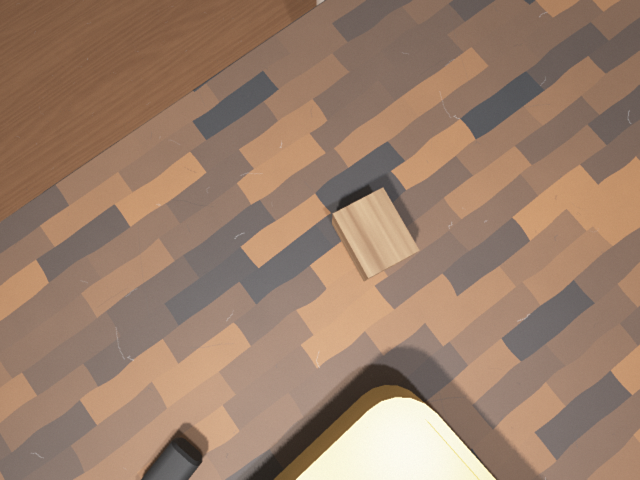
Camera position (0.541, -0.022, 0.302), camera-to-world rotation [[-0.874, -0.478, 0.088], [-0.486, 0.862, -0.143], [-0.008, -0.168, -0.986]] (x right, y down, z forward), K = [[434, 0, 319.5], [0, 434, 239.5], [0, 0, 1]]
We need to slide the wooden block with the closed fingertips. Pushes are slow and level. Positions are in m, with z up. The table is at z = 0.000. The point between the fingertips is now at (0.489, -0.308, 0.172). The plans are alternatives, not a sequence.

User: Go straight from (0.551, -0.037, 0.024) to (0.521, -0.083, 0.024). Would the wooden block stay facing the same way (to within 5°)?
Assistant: No.

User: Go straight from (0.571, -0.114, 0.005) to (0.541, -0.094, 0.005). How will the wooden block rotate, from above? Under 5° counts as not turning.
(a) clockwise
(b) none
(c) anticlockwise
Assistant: a

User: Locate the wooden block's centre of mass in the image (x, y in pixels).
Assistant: (373, 236)
